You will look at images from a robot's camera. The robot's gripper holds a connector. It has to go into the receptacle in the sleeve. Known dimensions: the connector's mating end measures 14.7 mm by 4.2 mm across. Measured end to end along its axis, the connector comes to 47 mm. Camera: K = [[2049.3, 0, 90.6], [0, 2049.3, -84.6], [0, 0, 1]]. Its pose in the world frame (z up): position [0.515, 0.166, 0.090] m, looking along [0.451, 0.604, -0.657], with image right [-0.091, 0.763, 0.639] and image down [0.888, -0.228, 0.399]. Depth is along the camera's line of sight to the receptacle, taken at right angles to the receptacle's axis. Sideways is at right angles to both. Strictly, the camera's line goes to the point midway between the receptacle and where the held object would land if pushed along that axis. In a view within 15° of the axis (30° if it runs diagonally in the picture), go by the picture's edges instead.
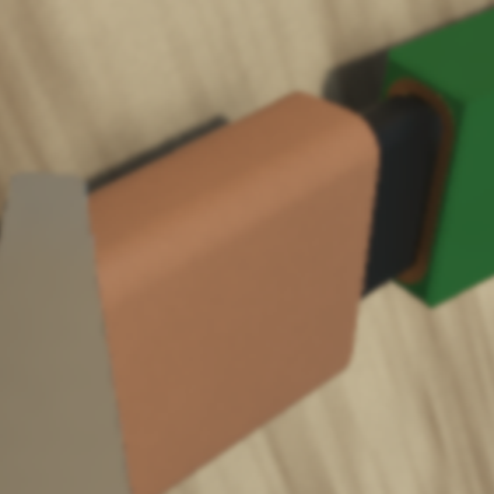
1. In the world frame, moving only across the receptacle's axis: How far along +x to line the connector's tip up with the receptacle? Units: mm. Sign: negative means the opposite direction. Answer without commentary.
0.0
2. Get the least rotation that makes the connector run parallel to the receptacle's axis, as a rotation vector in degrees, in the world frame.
[7, 0, 2]
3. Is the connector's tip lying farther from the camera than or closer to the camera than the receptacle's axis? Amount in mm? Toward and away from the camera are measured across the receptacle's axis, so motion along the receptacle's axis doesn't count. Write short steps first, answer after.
Tip at (401, 183), receptacle at (407, 182)
Gap along the axis ≈ 0.5 mm
Pushed straight in, it lands at (405, 181)
Its miss has a component of 1.0 px farther from the camera
Scale that way ≈ 9.01 px/mm
Offset = 1.0 / 9.01 = 0.1 mm
So: Farther, 0.1 mm
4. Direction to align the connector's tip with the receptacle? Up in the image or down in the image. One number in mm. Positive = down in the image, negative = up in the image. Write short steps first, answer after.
Tip at (401, 183), receptacle at (407, 182)
Gap along the axis ≈ 0.5 mm
Pushed straight in, it lands at (405, 181)
Its miss has a component of 1.7 px up in the image
Scale that way ≈ 13.45 px/mm
Offset = 1.7 / 13.45 = 0.1 mm
So: 0.1
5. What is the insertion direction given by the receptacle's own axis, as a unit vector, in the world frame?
[0.00, 1.00, 0.00]
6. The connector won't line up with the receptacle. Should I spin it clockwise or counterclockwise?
Spin it 4° clockwise.
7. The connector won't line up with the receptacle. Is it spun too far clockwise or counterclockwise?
It's spun 4° too far counterclockwise.
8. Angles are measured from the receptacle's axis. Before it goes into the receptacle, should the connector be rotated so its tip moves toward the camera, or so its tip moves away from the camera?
It should be rotated so its tip moves toward the camera.
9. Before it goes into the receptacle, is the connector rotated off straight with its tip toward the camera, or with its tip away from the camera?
It's rotated with its tip away from the camera.
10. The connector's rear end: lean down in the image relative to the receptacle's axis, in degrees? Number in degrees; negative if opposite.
4
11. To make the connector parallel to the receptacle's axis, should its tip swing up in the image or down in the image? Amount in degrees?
Down, 4°
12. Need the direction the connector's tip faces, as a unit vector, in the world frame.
[0.03, 0.99, -0.12]
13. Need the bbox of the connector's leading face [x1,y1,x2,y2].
[370, 93, 433, 271]
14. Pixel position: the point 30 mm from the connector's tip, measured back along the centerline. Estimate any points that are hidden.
(139, 339)
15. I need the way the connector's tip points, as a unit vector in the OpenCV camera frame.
[0.68, -0.25, 0.69]
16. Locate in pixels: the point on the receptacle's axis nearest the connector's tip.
(402, 184)
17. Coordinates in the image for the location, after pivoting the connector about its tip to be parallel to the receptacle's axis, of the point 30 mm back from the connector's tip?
(98, 321)
